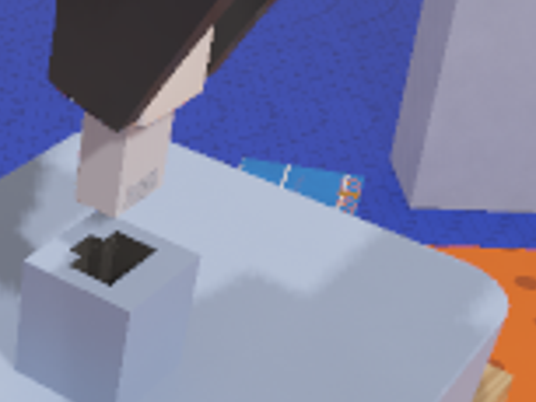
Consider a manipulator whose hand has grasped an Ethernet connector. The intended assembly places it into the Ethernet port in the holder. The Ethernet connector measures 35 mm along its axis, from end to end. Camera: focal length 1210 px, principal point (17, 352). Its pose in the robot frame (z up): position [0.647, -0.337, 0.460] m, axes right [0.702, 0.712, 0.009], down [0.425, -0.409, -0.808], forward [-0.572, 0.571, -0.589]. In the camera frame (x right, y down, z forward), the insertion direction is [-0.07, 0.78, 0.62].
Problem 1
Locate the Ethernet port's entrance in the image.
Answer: (113, 257)

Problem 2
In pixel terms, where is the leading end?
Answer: (118, 194)

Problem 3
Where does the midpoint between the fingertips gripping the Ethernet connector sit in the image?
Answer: (132, 81)

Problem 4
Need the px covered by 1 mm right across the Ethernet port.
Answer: 7.1

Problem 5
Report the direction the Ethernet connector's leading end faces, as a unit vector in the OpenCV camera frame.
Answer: [-0.07, 0.78, 0.62]

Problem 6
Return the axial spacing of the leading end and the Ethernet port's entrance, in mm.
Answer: 10

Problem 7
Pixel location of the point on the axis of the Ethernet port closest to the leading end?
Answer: (121, 198)

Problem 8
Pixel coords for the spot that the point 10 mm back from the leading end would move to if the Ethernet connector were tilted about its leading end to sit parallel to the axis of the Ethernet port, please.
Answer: (127, 129)

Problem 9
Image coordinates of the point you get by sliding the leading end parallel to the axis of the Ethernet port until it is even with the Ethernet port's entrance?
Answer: (110, 253)

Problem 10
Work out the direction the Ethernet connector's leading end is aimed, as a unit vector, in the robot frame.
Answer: [-0.07, -0.01, -1.00]

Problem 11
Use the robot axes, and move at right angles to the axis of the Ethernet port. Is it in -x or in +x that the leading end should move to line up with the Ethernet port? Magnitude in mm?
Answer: 1 mm +x

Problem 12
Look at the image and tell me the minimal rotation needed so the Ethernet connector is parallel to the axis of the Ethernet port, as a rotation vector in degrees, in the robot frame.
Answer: [0, 0, 0]

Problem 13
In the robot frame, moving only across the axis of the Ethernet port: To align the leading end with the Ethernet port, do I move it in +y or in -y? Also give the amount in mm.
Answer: 0 mm

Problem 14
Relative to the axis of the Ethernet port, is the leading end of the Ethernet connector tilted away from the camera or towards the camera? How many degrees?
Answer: 0°

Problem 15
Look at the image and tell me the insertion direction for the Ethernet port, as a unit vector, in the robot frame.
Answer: [-0.07, -0.01, -1.00]
